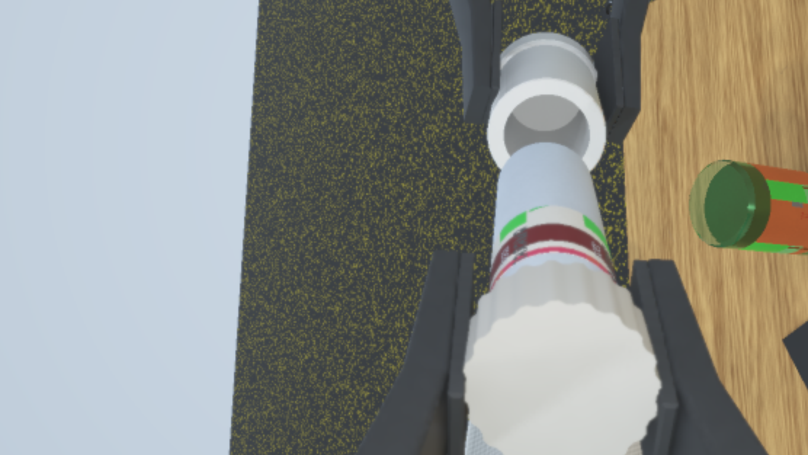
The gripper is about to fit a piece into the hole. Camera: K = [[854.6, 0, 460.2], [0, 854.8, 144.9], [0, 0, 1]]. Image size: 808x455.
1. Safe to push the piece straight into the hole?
No. Tilt the piece's rear end 3 degrees farther from the camera, pivoting on its leading end. Move the piece 0.9 mm right and 3.9 mm closer to the camera. Then guide it straight in.
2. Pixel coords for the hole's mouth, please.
[546, 135]
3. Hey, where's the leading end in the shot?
[544, 186]
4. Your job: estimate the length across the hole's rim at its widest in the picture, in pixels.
87
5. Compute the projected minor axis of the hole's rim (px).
81
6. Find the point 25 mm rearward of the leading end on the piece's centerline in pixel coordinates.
[547, 226]
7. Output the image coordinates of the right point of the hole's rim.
[590, 134]
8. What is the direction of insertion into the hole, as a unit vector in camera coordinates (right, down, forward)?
[0.08, -0.33, 0.94]
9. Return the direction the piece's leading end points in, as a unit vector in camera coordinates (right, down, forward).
[0.07, -0.29, 0.96]
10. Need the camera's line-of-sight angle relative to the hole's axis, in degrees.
19
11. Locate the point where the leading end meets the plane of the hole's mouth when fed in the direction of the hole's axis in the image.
[543, 149]
